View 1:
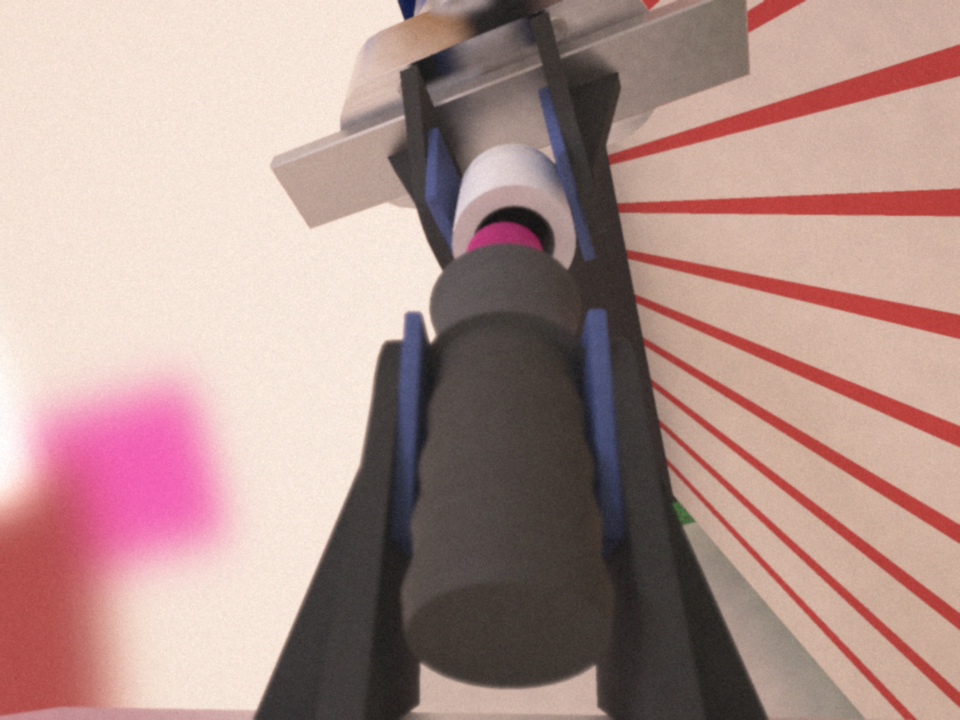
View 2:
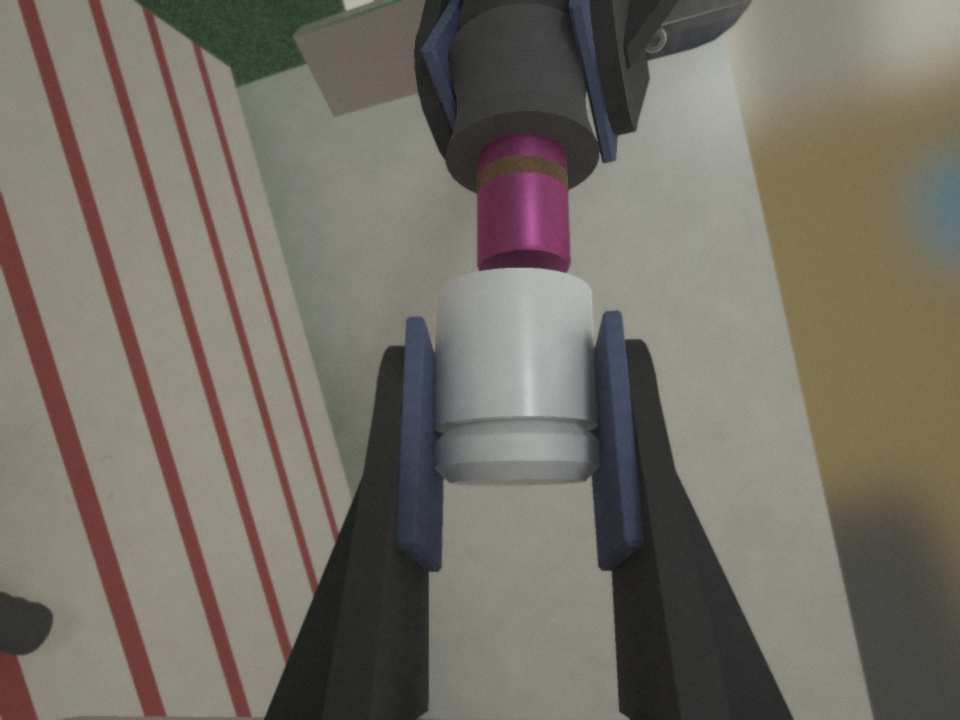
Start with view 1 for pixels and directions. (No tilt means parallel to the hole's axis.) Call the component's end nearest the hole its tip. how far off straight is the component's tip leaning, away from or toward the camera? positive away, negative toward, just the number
-3°
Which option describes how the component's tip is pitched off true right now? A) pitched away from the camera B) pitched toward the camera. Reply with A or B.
B
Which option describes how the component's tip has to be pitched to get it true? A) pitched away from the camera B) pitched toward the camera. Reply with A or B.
A
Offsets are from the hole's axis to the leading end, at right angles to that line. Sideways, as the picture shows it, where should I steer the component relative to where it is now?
Further right
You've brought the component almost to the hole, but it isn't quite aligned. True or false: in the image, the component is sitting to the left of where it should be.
True
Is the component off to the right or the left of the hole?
It's off to the left.
